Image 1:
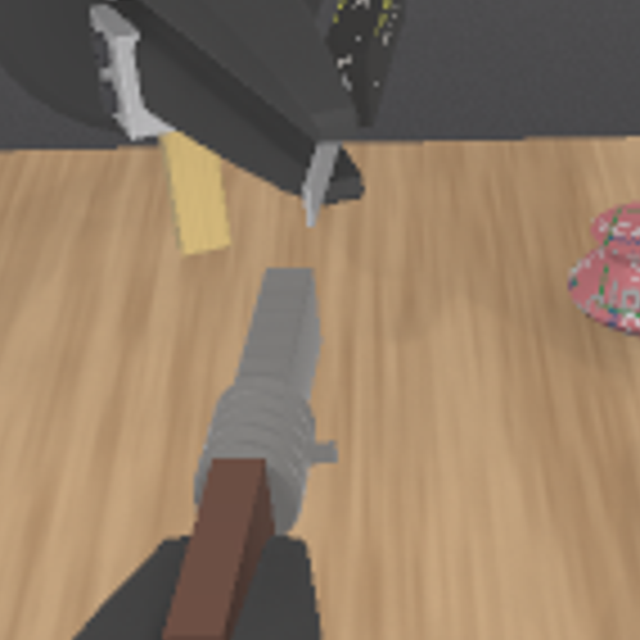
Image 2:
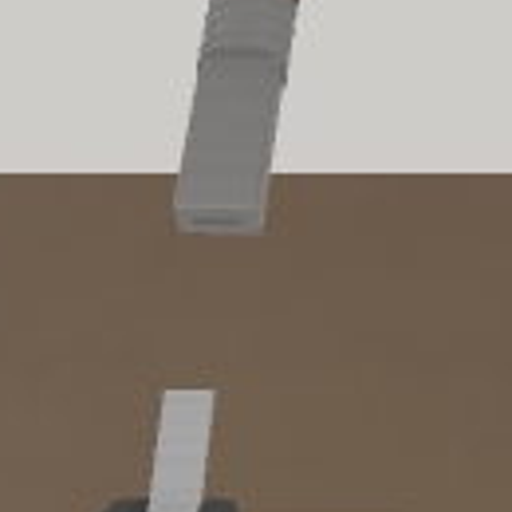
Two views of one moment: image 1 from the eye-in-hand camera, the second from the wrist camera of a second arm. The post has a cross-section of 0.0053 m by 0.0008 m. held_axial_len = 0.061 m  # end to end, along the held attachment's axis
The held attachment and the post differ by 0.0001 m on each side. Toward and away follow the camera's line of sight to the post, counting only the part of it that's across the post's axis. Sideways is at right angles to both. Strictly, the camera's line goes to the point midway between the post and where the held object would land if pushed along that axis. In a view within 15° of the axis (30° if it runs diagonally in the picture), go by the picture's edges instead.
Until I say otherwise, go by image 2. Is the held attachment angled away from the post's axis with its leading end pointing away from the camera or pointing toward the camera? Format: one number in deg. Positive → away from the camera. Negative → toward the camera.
-1.1
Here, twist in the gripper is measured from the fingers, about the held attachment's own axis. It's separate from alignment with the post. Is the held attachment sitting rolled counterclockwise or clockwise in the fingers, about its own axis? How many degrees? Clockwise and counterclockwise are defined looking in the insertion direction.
0.0 degrees
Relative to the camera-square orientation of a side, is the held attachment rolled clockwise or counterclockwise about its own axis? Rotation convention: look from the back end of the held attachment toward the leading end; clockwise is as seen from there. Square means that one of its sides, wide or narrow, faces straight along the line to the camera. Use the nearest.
clockwise
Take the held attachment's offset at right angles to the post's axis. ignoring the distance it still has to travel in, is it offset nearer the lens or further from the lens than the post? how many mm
further from the lens, 1.8 mm
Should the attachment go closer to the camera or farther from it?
Closer
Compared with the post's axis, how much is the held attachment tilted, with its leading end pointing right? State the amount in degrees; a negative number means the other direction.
-1.7
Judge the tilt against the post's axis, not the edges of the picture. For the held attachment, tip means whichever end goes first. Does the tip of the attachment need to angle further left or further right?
Further right
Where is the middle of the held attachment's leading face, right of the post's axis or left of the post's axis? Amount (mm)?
right, 0.6 mm
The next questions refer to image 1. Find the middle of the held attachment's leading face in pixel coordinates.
(294, 305)
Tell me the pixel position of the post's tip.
(308, 208)
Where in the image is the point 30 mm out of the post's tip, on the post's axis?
(268, 329)
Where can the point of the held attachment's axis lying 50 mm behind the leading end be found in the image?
(223, 598)
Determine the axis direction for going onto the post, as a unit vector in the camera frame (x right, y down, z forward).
[-0.04, -0.55, 0.83]
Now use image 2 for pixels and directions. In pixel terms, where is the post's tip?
(190, 390)
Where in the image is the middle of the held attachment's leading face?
(217, 221)
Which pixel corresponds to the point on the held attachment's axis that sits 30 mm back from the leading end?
(247, 38)
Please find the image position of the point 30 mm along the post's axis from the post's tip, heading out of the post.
(218, 173)
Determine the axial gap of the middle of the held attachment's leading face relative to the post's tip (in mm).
24.4 mm
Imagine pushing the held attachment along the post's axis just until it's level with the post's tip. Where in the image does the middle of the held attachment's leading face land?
(194, 399)
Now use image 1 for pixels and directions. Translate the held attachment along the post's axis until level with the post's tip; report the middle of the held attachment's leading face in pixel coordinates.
(324, 208)
